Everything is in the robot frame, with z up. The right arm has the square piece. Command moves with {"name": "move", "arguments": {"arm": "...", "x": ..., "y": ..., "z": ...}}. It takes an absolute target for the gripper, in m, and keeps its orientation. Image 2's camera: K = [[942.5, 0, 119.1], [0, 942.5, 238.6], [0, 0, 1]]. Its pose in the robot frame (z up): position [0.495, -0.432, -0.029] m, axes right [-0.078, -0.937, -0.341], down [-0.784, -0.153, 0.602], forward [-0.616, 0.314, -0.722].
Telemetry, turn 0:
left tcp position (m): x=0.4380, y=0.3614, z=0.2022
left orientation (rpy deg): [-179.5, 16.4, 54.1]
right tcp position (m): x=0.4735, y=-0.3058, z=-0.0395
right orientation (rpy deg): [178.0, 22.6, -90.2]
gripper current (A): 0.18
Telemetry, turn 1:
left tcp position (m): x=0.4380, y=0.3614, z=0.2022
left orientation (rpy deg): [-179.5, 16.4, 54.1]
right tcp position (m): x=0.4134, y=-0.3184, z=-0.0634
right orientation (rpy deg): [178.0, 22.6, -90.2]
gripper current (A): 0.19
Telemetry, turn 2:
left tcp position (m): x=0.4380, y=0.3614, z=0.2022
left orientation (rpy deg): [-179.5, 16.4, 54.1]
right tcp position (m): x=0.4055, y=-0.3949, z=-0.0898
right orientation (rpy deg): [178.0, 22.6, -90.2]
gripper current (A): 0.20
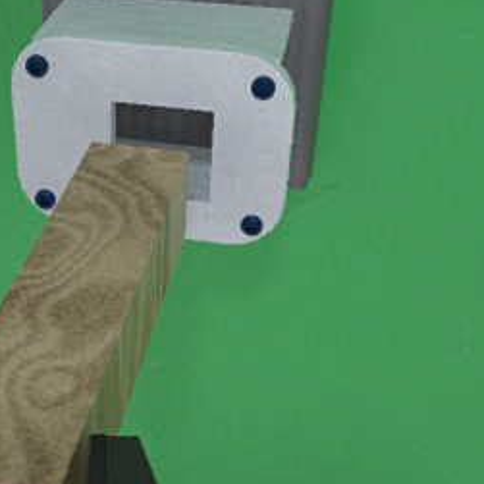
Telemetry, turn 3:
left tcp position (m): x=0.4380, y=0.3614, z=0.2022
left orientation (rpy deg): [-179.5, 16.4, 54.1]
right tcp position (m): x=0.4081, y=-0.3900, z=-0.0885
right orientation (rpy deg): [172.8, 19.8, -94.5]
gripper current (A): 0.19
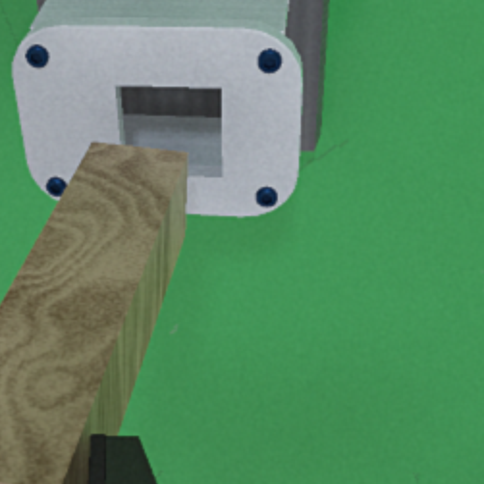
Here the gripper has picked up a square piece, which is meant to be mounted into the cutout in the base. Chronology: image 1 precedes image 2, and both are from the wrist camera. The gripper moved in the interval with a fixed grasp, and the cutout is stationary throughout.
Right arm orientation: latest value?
[172.8, 19.8, -94.5]
